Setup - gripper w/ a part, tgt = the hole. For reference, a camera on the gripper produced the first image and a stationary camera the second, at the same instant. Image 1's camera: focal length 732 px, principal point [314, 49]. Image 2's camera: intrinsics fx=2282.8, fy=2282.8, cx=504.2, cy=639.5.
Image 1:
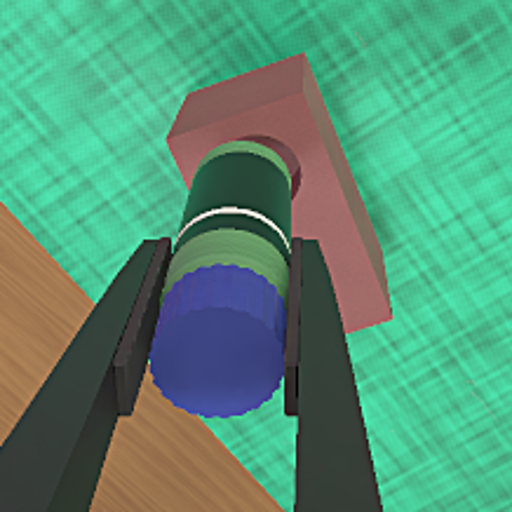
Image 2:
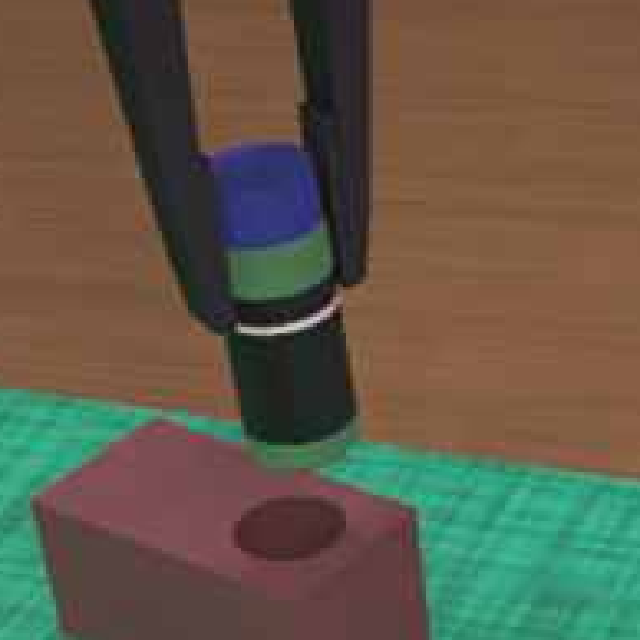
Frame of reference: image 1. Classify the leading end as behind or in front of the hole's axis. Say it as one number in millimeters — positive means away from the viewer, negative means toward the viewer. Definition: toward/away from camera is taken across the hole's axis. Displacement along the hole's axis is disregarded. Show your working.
Image 1: leading end at [242, 181], hole at [257, 175]
Image 2: leading end at [305, 446], hole at [289, 527]
Let g be the gap along the axis, d the offset away from image 1's camera, and s the offset to the right in image 1
s ≈ -3.6 mm
In image 1 it looks 2.1 mm out along the axis: 0.45 g + 0.89 d + 0.02 s = 2.1
In image 2 it looks 16.5 mm out along the axis: 0.84 g + 0.53 d - 0.13 s = 16.5
Solving: g = 25.8 mm, d = -10.6 mm
Final answer: -10.6
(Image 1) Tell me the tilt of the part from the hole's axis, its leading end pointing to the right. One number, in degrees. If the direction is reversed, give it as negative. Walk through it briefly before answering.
Leading end at [242, 181]
50 mm back along its center line: [225, 310]
If it were straight, that would be at [217, 304]
The difference has a component of 8.4 px to the right
At about 5.34 px/mm, that's 8.4 / 5.34 = 1.6 mm
Its back end leans asin(1.6 / 50) = 2° that way, so its leading end points to the left
Final answer: -2
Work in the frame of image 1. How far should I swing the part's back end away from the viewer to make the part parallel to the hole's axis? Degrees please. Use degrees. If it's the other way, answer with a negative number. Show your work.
If it were straight, the part would be seen about 27° from end-on
It's seen about 29° from end-on
Its back end leans 29 - 27 = 2° away from the viewer, so its leading end points toward the viewer
Final answer: -2
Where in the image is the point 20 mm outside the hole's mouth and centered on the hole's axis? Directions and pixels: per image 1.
[251, 209]
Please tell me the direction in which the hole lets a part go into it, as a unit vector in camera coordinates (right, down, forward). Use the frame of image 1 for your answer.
[0.00, -0.29, 0.96]
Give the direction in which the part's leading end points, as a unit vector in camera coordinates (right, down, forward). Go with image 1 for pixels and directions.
[-0.03, -0.31, 0.95]
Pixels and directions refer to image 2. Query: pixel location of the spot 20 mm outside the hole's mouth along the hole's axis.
[277, 451]
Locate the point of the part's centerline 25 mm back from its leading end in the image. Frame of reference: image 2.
[286, 343]
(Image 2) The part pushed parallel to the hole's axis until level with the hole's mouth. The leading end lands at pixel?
[320, 547]
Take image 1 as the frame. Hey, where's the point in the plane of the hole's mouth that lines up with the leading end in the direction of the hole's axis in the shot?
[251, 140]
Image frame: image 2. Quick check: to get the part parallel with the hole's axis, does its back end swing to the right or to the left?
right
